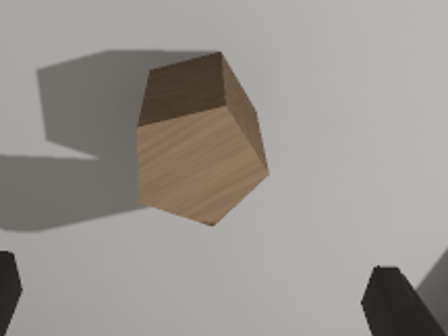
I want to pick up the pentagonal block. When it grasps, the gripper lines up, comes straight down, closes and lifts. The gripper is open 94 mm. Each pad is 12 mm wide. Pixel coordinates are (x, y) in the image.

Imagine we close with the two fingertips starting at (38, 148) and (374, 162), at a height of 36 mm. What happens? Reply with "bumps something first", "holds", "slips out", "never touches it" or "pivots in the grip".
holds
